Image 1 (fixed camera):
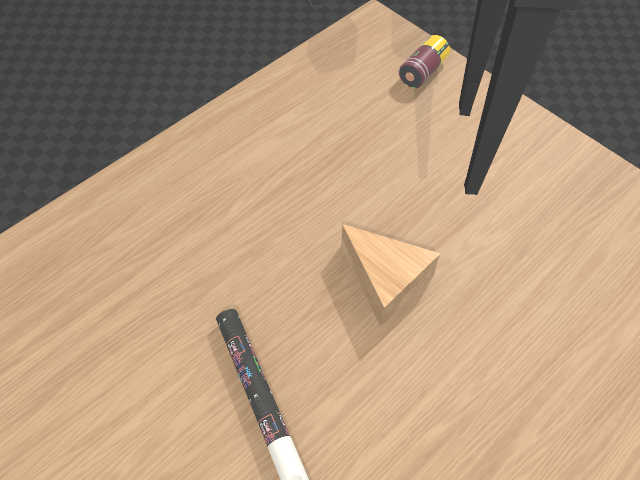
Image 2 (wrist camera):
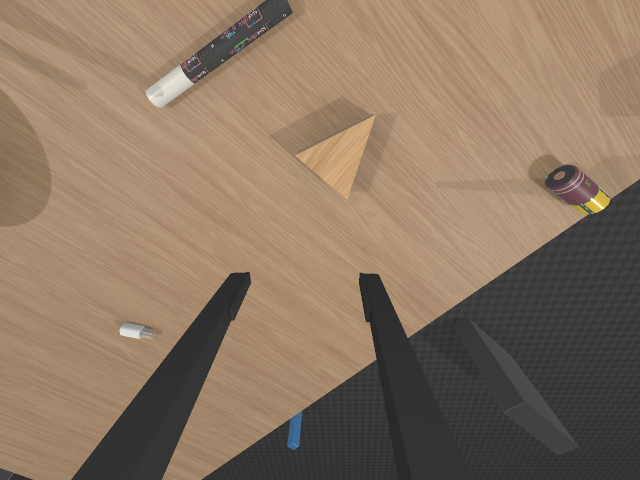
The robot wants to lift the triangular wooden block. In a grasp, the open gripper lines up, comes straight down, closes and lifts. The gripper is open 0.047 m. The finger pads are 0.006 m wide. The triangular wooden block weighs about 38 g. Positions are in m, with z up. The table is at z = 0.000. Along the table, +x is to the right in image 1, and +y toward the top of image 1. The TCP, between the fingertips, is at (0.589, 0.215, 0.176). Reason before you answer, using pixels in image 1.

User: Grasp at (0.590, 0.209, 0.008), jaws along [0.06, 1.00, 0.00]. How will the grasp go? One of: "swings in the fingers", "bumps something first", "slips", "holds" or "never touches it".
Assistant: Open fingertips: (424, 338) and (422, 281)
Their height above the table: 0.008 m
Way in: a finger hits the triangular wooden block at (423, 265).
Answer: bumps something first
